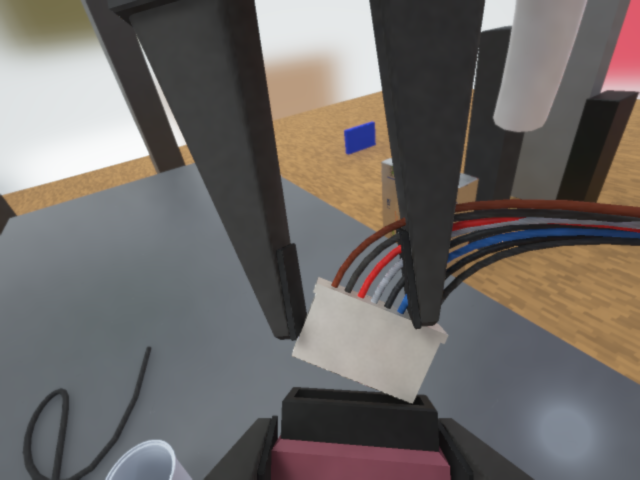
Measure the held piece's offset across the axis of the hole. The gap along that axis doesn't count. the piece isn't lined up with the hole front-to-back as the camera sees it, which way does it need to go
back, away from the camera

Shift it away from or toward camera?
Away

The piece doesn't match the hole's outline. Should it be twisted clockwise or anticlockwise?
clockwise

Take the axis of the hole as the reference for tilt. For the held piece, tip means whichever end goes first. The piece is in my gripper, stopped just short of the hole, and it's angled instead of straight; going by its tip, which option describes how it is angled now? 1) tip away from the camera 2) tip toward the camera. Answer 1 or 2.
1

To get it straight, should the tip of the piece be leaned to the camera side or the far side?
Lean it 15° to the camera side.

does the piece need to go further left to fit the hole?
no

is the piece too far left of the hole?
yes

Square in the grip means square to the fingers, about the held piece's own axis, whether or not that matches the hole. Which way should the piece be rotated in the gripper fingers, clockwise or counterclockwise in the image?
Clockwise

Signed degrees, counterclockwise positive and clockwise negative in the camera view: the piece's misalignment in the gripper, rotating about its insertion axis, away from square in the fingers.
7°

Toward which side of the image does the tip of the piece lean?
Left

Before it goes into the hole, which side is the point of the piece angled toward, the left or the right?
It's angled toward the left.
